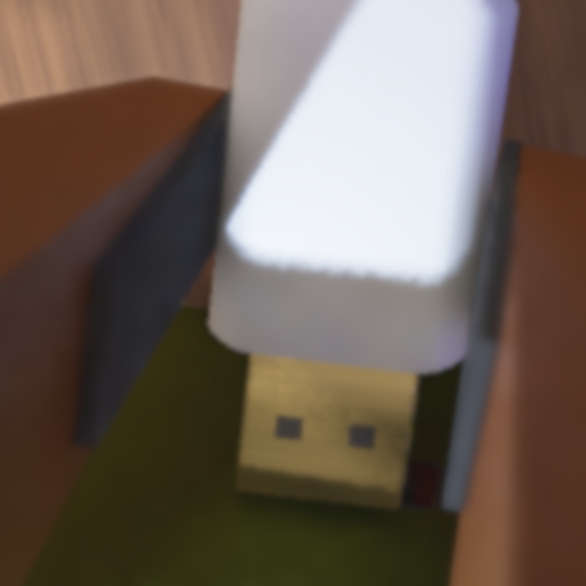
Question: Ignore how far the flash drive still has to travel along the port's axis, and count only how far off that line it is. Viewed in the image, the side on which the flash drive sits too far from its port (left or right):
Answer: Left
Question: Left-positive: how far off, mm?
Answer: 2.3 mm
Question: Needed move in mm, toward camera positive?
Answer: -2.7 mm
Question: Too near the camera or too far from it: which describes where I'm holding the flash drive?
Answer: Too near the camera.
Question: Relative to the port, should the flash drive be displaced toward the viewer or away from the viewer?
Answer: Away from the viewer
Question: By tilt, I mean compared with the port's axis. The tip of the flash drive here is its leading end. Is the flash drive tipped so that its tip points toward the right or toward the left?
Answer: Its tip points toward the right.
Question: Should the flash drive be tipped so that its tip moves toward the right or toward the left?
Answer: Its tip should move toward the left.
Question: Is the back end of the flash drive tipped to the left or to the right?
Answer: left
